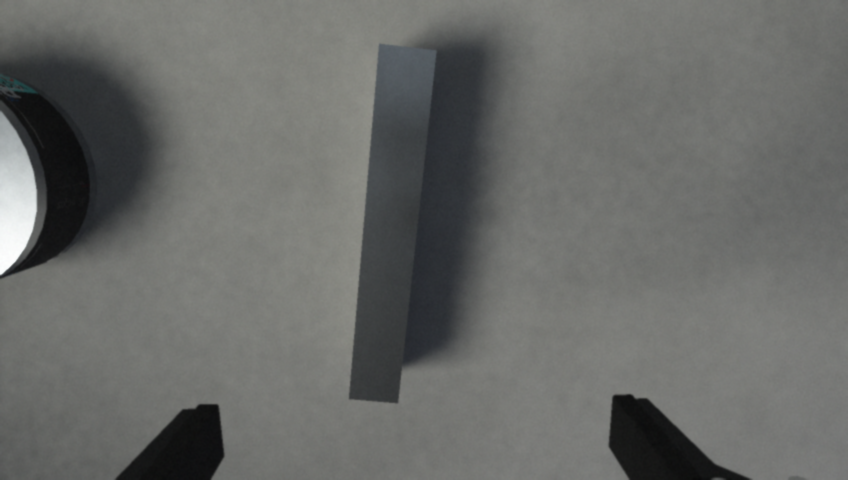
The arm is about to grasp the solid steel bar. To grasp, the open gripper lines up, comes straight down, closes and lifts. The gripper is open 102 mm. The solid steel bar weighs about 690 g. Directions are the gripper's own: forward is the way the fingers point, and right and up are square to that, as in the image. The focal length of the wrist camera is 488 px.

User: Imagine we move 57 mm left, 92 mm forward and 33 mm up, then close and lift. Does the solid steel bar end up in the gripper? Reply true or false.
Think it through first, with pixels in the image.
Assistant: Open fingertips: (162, 236) and (400, 232)
Their height above the table: 9 mm
Way in: a finger hits the solid steel bar at (412, 260).
Answer: false
